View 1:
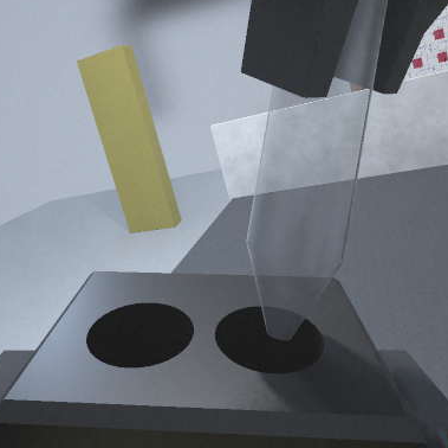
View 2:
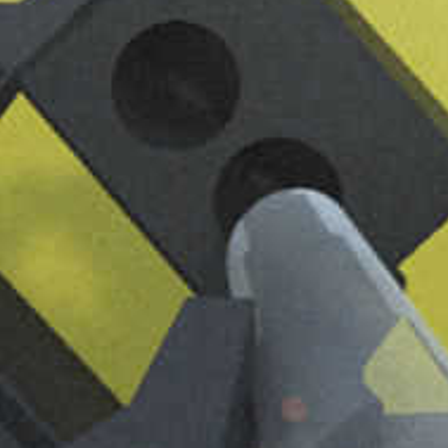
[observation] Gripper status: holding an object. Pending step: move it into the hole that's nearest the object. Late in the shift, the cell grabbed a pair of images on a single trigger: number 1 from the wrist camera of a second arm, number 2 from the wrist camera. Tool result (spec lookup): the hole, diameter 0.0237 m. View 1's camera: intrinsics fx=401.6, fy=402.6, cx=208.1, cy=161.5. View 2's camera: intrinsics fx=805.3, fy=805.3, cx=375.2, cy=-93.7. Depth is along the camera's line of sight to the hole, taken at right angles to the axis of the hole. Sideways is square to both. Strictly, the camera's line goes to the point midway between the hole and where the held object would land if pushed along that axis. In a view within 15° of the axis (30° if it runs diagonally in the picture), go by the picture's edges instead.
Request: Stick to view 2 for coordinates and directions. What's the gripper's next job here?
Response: Swing the object's back end 13° left and 7° away from the camera, pivoting on its leading end. Move the object 3 mm toward the camera. Then guide it straight in.

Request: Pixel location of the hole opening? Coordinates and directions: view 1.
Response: [268, 335]

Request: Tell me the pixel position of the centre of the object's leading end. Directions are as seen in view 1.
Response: [279, 334]

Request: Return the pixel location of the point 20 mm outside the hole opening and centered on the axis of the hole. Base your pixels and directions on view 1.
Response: [271, 250]

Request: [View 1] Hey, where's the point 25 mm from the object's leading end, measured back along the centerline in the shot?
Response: [298, 220]

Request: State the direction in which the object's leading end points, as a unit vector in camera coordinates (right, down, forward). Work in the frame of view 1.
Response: [-0.17, 0.99, 0.00]

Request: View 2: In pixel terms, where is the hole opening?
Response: [278, 202]

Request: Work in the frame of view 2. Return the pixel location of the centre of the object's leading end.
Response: [277, 220]

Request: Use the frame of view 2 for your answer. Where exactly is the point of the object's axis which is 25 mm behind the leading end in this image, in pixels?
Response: [299, 270]

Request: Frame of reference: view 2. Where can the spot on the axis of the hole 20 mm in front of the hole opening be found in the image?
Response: [262, 242]

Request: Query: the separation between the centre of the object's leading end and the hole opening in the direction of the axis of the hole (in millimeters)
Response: 1

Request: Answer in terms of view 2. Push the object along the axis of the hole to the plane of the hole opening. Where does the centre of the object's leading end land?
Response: [278, 218]

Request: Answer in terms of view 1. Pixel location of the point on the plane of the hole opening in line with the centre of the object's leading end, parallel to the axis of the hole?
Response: [278, 341]
